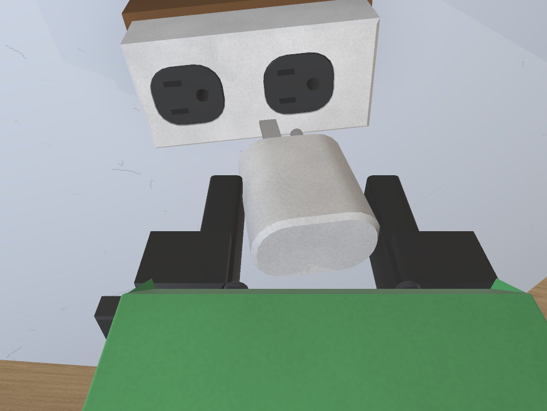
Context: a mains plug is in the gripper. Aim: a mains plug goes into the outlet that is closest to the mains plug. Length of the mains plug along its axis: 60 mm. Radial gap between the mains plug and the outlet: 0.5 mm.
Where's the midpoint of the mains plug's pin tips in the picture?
(280,134)
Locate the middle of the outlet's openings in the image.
(299,85)
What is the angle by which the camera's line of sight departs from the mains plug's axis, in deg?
32.7
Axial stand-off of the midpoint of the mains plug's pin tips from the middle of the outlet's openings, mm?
24.3 mm
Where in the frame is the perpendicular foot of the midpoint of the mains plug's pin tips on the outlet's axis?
(306,116)
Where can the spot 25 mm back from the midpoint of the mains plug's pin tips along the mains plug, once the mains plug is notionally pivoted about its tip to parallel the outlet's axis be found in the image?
(287,176)
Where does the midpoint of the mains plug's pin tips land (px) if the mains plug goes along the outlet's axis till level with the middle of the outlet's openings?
(276,102)
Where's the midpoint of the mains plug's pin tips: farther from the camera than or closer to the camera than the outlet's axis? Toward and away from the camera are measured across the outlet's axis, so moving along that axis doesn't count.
Farther
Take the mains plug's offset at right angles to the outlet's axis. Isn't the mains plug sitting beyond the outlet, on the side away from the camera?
Yes
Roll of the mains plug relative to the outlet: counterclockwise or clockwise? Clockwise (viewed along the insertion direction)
Clockwise
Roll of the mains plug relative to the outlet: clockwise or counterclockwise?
Clockwise
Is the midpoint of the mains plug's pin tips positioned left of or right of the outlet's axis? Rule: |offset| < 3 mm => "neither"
Left
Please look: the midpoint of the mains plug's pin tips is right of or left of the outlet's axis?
Left
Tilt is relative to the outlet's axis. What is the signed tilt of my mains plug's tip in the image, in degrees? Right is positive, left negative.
-5.2°
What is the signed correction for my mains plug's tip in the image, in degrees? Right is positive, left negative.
5.2°
